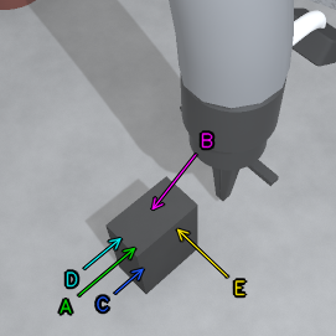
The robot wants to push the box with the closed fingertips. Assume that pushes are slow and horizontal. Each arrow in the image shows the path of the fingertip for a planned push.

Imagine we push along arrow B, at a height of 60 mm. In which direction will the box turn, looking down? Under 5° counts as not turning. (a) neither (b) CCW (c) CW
b
